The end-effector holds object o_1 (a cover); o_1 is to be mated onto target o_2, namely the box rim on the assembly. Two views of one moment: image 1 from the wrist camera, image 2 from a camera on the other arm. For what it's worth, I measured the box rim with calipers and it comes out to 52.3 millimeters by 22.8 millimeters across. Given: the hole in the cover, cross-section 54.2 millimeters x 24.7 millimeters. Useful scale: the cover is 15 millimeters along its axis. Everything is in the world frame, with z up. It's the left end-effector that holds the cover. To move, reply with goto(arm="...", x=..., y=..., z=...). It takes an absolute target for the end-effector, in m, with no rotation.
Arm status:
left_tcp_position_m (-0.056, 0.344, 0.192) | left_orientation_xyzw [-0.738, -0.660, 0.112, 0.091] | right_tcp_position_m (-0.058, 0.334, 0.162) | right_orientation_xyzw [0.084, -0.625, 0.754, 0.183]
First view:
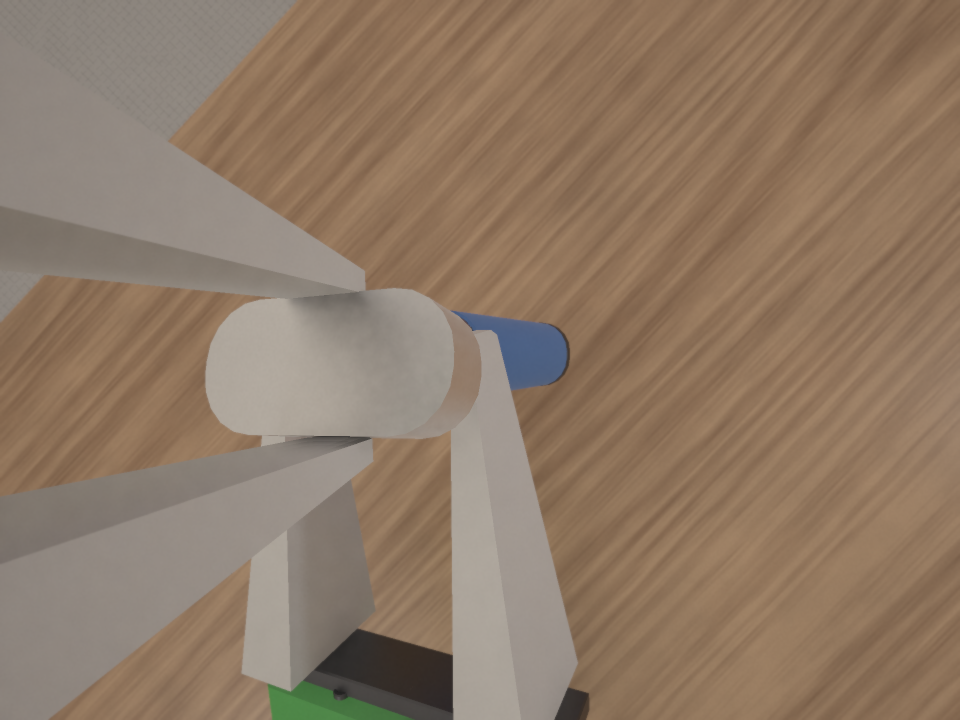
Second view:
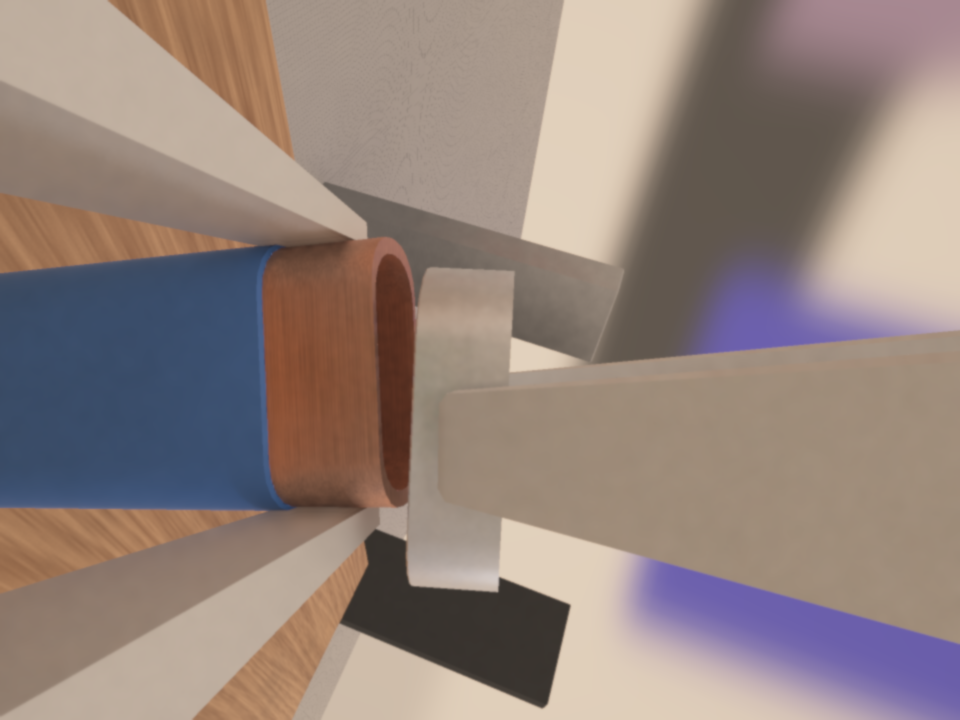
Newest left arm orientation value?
[-0.738, -0.660, 0.112, 0.091]
